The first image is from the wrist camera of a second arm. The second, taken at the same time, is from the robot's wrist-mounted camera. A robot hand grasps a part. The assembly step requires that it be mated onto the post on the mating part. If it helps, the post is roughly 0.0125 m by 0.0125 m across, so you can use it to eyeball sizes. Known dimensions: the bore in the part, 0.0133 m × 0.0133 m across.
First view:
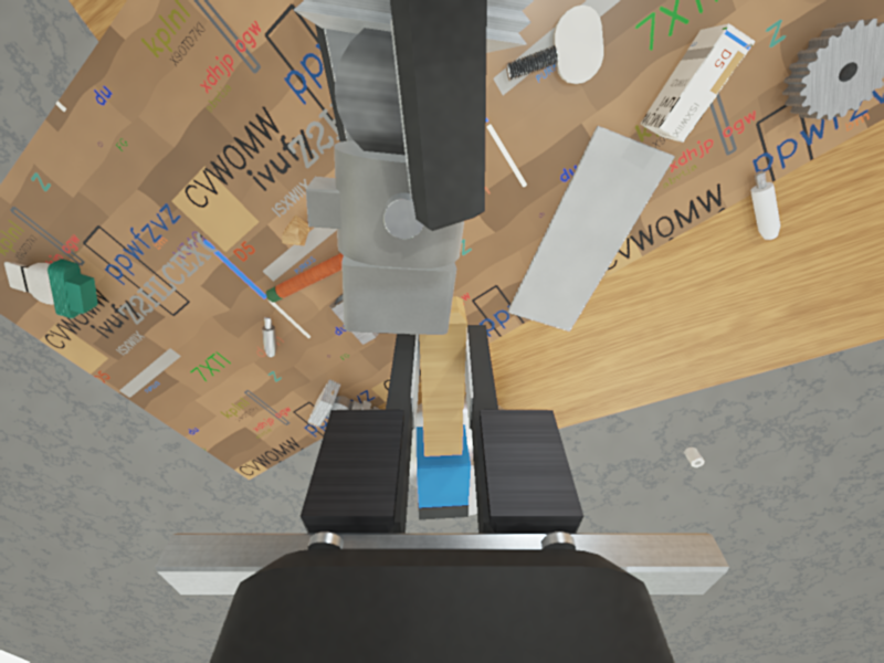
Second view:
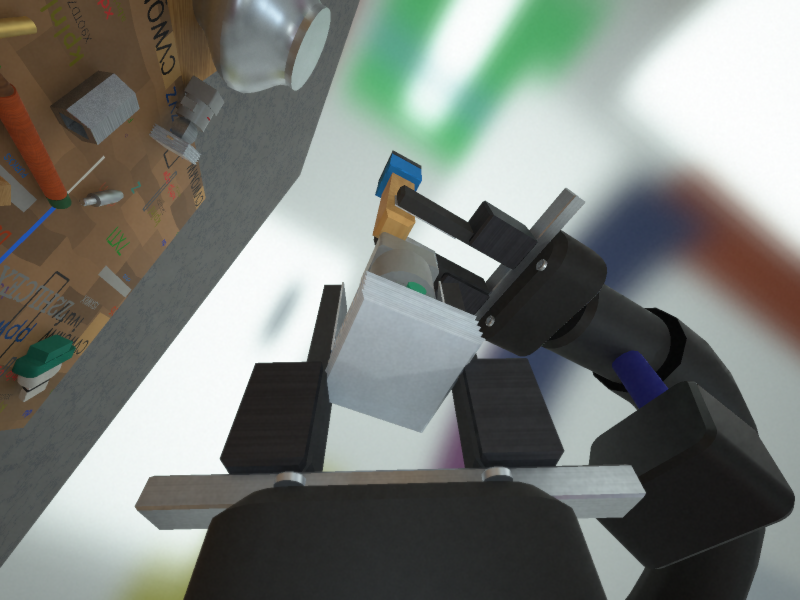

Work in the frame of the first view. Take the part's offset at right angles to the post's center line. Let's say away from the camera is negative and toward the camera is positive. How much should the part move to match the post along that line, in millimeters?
-8 mm
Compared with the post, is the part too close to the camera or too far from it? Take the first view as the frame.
Too close
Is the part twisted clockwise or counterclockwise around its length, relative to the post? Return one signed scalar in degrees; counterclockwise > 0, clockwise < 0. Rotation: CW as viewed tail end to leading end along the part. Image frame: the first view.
3
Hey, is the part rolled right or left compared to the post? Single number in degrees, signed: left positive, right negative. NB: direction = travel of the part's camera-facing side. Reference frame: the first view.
-3
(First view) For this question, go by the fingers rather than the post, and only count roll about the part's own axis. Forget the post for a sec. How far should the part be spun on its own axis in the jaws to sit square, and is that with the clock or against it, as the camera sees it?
25 degrees against the clock
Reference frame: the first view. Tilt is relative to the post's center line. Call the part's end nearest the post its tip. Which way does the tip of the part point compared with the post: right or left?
Left
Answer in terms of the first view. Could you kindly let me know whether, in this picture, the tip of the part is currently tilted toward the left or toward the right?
The tip is tilted toward the left.
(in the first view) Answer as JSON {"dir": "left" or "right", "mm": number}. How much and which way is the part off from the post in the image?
{"dir": "left", "mm": 12}
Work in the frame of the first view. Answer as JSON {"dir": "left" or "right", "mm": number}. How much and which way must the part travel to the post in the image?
{"dir": "right", "mm": 12}
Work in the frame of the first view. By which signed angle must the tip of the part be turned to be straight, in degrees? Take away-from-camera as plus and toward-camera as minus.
+2°
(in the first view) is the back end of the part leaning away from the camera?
yes
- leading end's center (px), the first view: (396, 308)
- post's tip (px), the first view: (441, 304)
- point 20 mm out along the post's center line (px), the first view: (441, 232)
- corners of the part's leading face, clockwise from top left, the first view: (352, 284), (438, 288), (448, 336), (343, 332)
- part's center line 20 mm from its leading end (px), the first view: (400, 228)
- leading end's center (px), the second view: (397, 268)
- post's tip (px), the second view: (393, 231)
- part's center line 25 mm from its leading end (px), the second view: (396, 296)
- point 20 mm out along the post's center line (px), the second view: (390, 254)
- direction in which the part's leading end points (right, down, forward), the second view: [0.00, -0.46, 0.89]
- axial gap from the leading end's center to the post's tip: 4 mm
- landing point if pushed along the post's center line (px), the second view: (397, 263)
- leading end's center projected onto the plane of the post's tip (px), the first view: (397, 322)
